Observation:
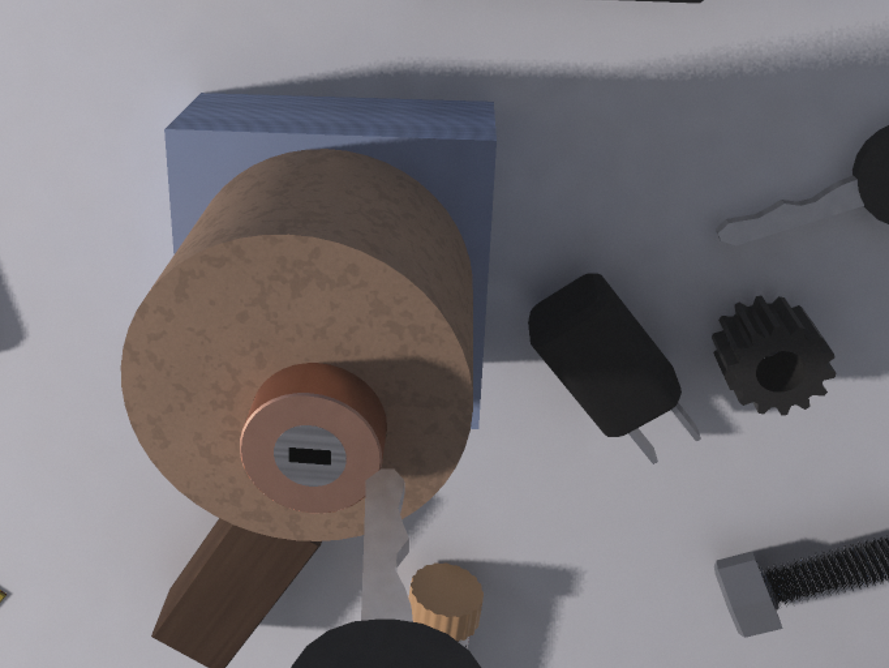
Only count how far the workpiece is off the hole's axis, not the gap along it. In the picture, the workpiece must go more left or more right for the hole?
More left
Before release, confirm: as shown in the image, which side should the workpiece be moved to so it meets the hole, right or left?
Left
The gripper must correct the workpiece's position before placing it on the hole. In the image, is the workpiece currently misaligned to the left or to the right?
To the right
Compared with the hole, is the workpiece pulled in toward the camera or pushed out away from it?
Pulled in
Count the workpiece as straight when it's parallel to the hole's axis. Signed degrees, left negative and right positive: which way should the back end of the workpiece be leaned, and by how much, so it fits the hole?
-5°
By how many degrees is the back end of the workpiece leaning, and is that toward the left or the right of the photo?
5°, toward the right.
